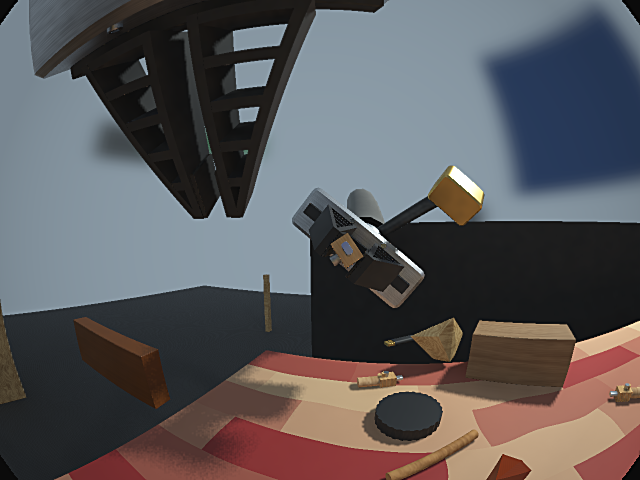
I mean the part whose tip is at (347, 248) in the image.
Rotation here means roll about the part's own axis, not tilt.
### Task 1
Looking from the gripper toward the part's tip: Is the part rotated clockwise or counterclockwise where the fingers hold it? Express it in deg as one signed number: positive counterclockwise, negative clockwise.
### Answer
16.6
